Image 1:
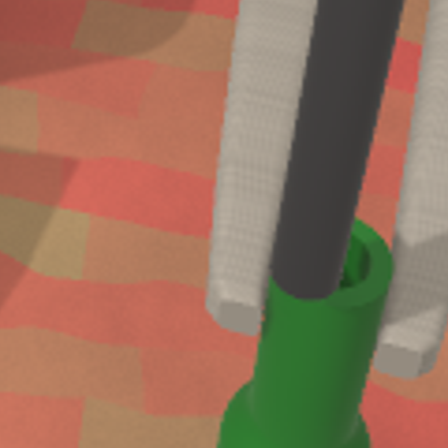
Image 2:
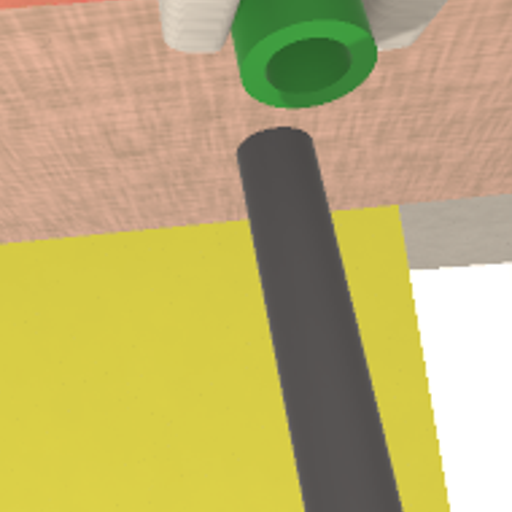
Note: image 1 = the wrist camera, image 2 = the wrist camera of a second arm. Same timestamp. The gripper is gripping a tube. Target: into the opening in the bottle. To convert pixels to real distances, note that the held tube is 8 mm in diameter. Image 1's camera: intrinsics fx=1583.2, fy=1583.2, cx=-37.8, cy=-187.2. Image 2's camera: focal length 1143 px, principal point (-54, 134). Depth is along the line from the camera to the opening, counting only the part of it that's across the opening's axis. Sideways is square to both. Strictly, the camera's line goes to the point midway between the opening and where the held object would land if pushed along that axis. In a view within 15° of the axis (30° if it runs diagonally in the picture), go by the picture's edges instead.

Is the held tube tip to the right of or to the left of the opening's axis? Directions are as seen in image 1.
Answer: left
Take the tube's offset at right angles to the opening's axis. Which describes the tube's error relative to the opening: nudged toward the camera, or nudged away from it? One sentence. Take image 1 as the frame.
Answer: It's nudged toward the camera.
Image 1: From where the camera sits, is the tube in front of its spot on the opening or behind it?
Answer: in front
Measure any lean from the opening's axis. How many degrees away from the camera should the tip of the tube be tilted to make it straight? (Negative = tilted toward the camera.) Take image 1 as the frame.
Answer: -2°
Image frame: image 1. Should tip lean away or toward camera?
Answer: toward
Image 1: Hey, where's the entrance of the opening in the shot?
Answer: (333, 257)
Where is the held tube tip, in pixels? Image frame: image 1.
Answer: (305, 270)
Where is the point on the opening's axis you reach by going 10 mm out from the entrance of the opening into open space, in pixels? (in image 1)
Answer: (345, 202)
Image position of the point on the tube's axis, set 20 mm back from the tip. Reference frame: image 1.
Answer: (328, 157)
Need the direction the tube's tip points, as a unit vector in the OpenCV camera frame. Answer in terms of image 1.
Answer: [0.02, 0.77, 0.63]
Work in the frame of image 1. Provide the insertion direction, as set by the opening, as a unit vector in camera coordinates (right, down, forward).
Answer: [0.01, 0.79, 0.61]
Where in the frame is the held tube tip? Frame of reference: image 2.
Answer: (274, 149)
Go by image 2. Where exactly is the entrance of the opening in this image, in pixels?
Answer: (308, 66)
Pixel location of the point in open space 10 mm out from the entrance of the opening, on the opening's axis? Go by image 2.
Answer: (327, 142)
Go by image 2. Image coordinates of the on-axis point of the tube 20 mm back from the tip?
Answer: (311, 320)
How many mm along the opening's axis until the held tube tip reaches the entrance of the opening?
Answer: 5.4 mm
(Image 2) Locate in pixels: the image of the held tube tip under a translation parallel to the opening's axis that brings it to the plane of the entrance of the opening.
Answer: (265, 109)
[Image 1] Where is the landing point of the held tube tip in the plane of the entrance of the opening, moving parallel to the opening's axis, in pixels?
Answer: (299, 299)
